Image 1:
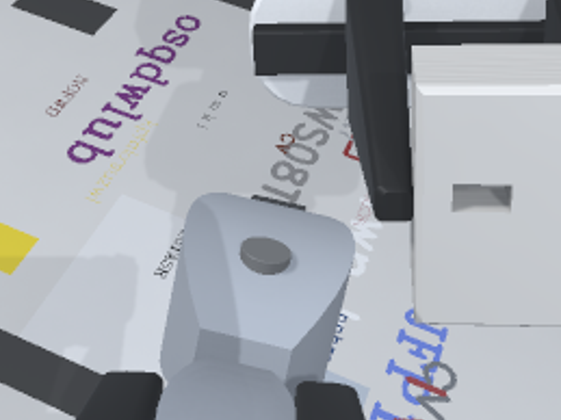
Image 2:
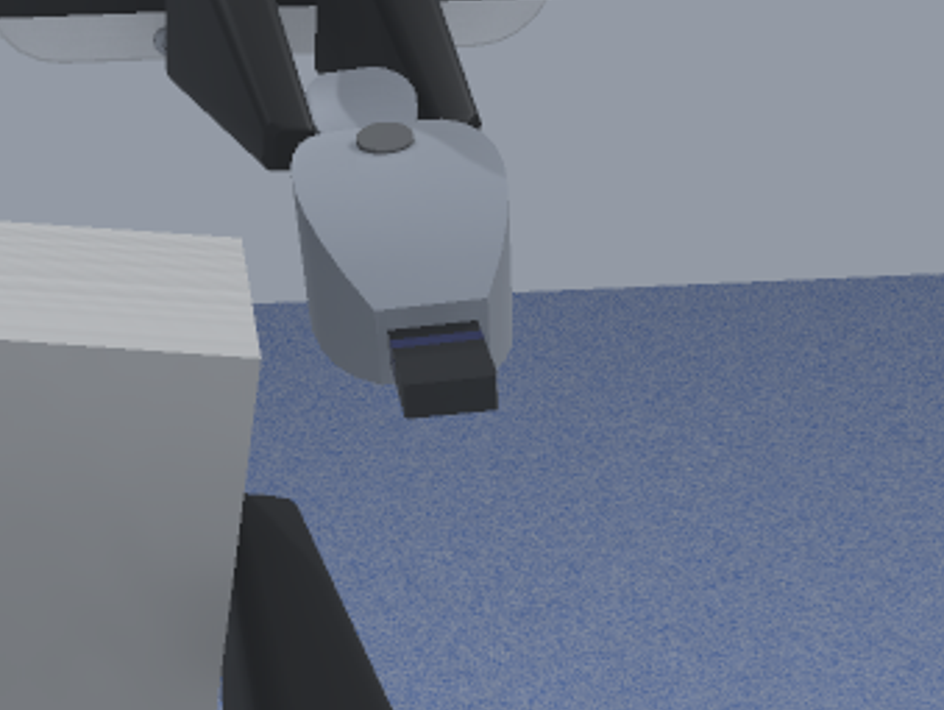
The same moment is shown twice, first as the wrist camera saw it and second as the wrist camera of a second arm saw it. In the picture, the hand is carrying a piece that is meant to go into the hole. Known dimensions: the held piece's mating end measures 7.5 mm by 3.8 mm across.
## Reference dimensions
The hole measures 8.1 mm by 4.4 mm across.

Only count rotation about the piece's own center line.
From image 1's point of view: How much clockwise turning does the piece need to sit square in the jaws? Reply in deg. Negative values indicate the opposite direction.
-9
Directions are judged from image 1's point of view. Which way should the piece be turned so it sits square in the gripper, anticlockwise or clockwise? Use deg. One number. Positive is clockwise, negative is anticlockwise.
-9
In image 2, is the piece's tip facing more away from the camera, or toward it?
toward
